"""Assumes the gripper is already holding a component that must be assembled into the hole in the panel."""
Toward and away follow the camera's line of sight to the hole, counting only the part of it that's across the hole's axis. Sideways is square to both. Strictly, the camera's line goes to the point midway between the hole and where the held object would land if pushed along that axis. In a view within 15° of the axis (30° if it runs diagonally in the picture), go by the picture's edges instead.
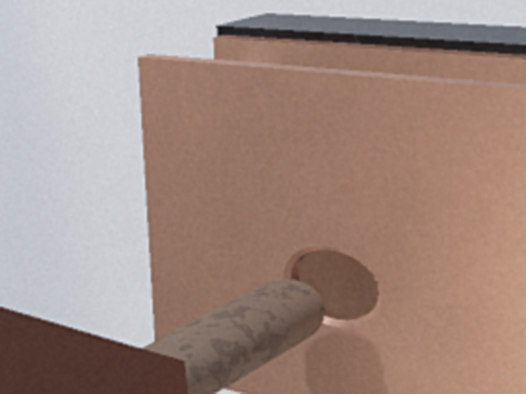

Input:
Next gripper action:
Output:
Turn the component 21° clockwise, as seen from its tail end. Then push it straight in.

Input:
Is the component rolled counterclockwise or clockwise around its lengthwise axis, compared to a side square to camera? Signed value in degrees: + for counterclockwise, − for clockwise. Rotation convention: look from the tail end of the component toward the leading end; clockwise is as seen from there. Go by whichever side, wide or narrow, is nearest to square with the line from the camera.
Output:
-14
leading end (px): [284, 311]
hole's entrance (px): [330, 286]
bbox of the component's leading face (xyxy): [246, 279, 325, 343]
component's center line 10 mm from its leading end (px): [235, 339]
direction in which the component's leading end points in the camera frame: [0.62, -0.32, 0.72]
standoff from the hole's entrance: 10 mm
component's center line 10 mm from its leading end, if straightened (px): [235, 339]
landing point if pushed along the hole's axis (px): [330, 286]
